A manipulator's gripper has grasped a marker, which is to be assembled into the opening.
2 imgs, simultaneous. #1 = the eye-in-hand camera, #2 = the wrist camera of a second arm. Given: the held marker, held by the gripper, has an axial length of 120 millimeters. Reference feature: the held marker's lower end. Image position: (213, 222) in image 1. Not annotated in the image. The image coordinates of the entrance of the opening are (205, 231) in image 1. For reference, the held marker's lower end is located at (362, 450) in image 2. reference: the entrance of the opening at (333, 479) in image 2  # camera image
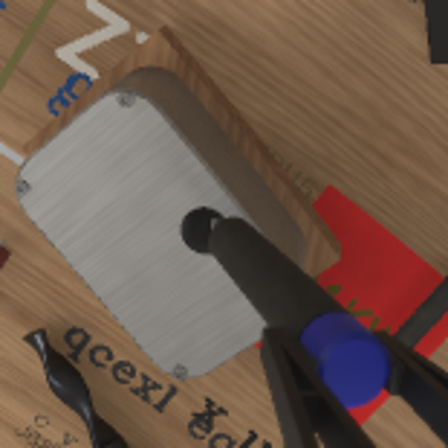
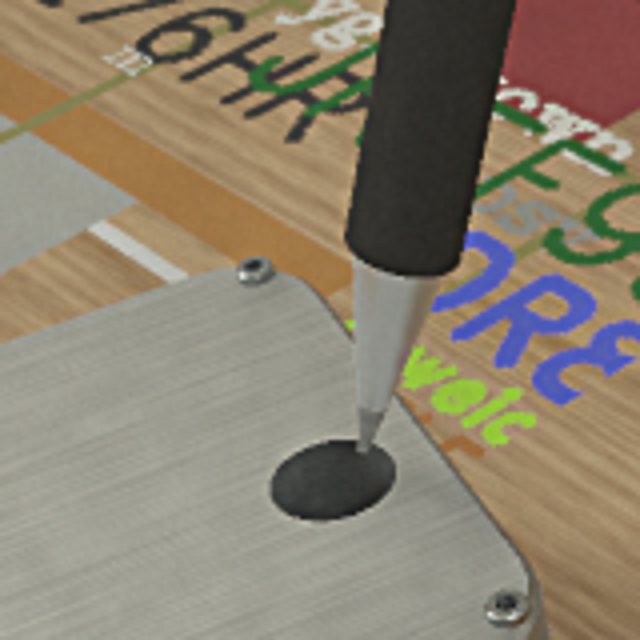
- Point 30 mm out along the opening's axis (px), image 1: (186, 271)
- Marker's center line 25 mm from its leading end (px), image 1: (231, 240)
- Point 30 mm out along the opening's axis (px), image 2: (272, 245)
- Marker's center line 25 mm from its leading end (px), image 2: (402, 250)
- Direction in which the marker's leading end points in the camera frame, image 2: [-0.27, 0.74, 0.61]
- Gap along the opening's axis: 1.6 mm
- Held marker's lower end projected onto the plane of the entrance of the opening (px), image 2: (365, 461)
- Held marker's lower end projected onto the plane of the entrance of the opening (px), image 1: (214, 220)
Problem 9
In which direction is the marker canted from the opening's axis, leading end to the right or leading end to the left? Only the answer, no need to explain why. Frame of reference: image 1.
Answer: Left
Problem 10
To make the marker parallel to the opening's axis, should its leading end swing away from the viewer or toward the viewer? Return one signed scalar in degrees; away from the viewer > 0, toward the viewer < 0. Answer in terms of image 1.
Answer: -15.2
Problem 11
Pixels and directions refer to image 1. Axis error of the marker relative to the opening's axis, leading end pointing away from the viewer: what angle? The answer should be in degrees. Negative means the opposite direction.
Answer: 15.2
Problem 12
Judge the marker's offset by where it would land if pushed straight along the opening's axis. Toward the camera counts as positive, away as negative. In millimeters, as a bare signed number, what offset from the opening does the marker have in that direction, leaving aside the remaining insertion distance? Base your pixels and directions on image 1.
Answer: 4.1
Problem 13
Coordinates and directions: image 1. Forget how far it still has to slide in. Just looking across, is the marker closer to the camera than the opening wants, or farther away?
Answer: closer
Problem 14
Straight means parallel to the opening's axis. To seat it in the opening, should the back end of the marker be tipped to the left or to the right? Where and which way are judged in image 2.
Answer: left
